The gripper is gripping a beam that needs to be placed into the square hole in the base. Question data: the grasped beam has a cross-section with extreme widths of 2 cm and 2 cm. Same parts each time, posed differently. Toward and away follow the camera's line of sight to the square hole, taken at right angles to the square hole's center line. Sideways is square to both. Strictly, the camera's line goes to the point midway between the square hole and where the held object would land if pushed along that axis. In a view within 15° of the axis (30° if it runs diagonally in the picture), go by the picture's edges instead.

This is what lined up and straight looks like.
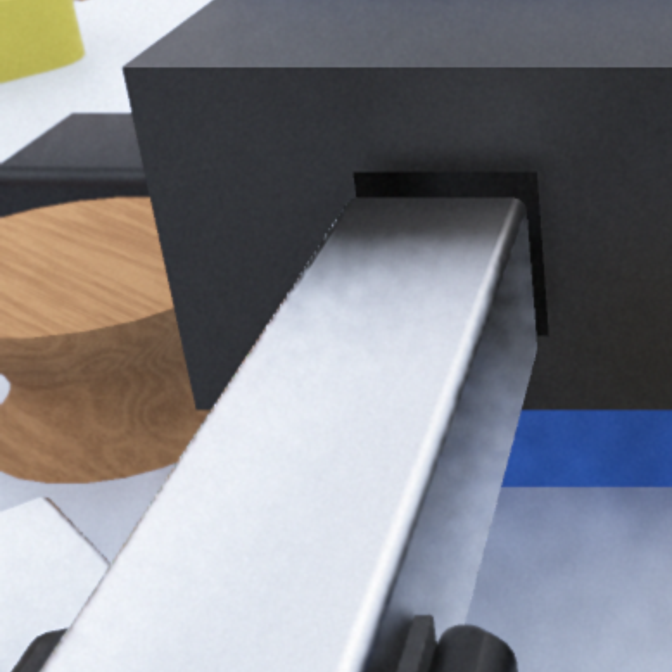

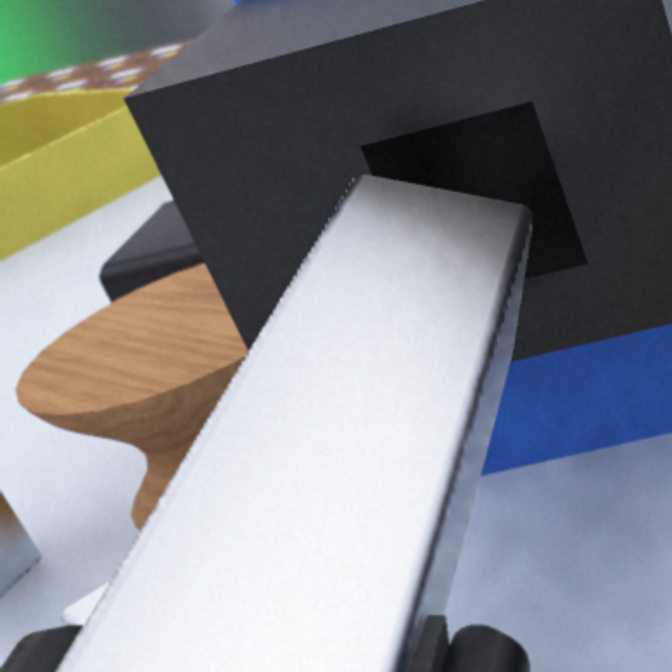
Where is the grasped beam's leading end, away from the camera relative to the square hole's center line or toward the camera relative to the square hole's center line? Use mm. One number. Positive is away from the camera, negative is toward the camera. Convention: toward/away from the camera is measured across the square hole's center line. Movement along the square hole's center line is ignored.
+5
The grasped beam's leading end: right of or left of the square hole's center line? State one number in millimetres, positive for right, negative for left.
-2
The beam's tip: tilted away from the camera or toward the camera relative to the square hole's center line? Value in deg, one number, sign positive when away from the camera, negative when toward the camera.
0
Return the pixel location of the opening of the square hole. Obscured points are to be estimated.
(476, 206)
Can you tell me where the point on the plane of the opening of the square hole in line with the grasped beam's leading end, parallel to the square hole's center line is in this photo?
(450, 234)

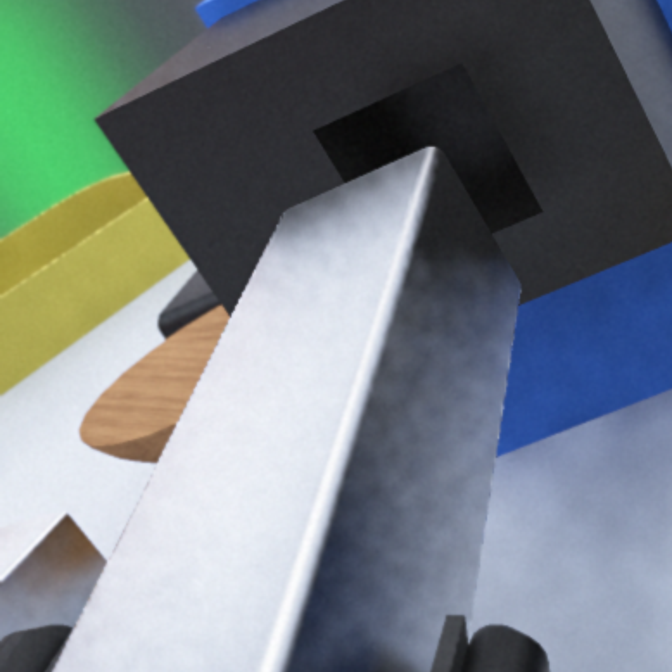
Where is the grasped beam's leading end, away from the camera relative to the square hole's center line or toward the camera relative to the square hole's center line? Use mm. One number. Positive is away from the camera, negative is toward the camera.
+1
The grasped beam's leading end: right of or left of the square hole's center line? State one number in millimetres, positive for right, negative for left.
+2
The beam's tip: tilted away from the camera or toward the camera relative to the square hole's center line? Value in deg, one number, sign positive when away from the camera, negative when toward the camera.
-1
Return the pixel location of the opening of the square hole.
(429, 172)
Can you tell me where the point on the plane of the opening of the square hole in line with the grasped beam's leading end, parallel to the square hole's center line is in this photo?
(439, 185)

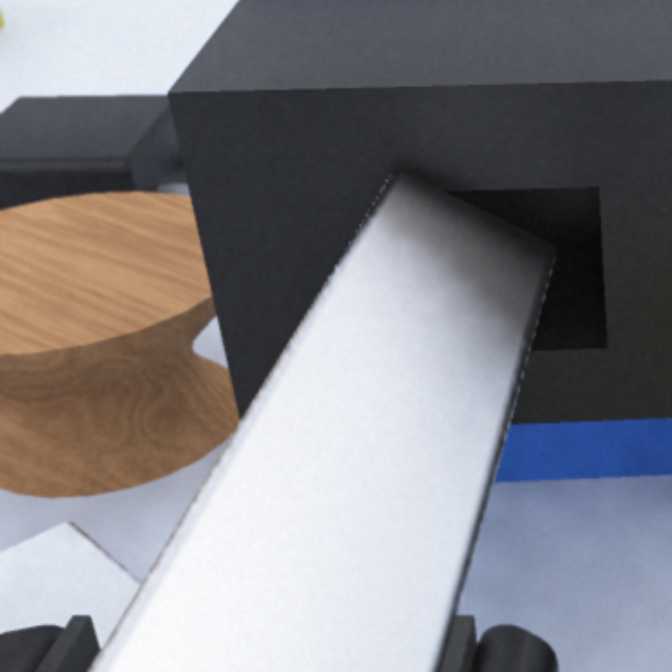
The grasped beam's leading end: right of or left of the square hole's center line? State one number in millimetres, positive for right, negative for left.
-8
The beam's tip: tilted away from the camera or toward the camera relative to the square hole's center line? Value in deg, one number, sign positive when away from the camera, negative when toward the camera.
+2
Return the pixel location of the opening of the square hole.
(512, 273)
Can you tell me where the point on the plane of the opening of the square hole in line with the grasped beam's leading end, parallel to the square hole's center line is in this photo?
(445, 270)

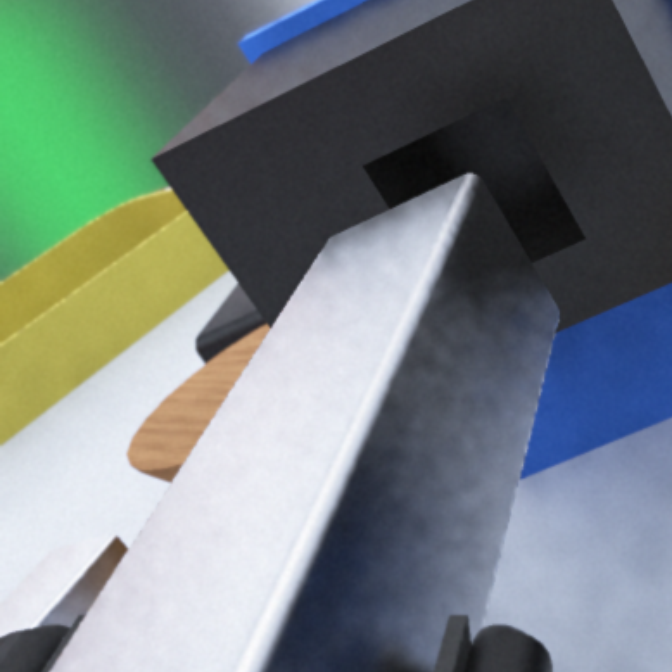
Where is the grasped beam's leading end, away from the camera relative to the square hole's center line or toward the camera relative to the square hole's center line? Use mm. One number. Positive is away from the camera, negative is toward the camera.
0
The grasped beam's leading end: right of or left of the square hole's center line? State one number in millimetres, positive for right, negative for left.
0
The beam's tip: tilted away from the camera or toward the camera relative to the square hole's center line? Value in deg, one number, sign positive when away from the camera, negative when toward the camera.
0
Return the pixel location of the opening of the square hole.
(475, 202)
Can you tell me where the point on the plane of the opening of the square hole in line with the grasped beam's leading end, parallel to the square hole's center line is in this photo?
(478, 201)

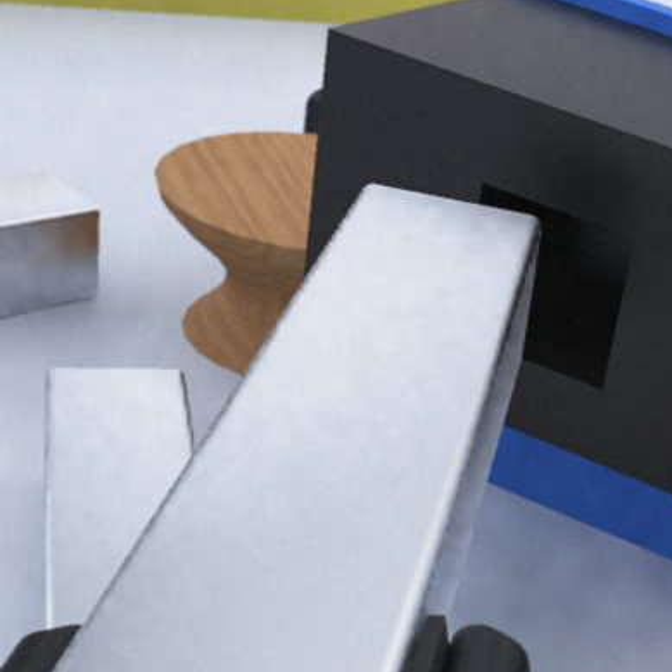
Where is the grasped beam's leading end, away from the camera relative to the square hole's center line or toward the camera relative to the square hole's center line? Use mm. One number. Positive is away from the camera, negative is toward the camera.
0
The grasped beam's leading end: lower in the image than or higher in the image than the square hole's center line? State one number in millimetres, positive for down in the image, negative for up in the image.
-7
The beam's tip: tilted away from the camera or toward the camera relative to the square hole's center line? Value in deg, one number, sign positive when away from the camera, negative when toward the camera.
+14
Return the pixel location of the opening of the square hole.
(543, 287)
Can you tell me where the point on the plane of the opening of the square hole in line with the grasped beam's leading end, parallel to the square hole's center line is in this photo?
(513, 242)

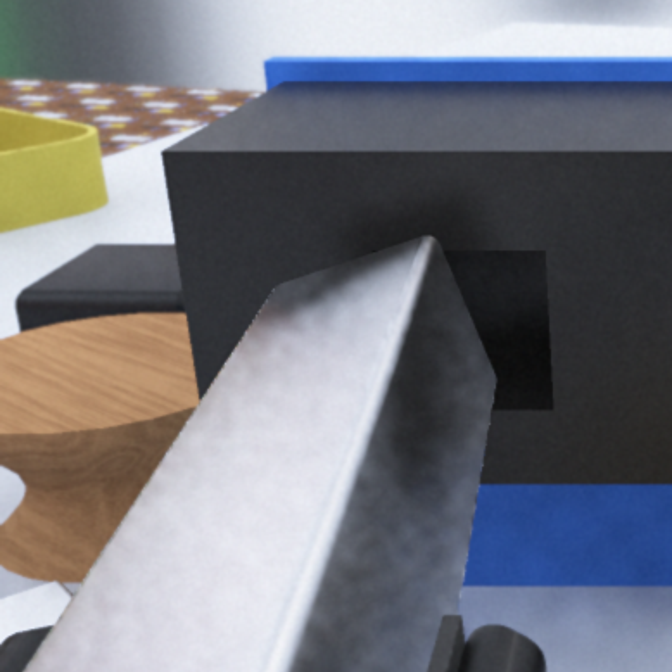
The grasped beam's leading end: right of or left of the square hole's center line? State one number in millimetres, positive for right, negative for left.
-7
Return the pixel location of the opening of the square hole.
(465, 332)
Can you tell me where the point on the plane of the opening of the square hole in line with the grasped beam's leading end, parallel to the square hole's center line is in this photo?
(407, 306)

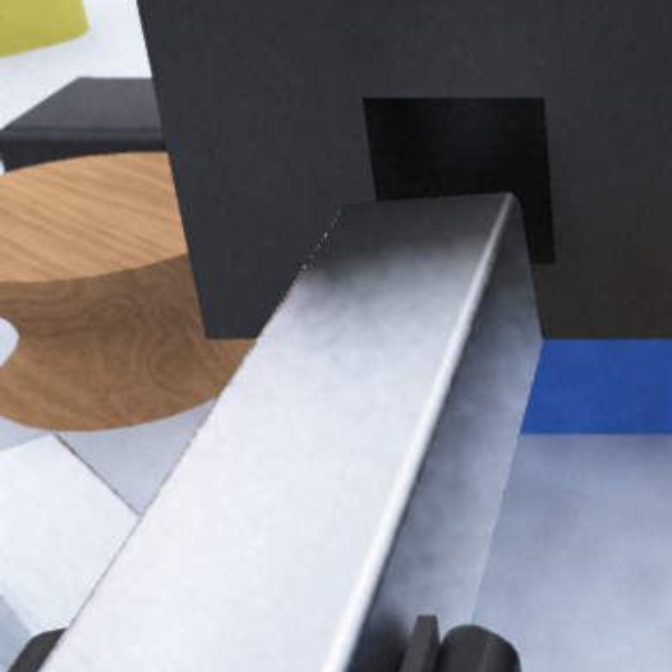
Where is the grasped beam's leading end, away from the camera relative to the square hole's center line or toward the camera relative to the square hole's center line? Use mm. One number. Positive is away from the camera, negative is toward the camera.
+6
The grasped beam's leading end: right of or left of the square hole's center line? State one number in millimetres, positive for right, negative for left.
+3
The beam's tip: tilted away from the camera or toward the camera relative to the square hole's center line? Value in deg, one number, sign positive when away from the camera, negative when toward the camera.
0
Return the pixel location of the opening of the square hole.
(461, 183)
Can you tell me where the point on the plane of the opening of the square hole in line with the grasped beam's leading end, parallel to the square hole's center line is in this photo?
(462, 237)
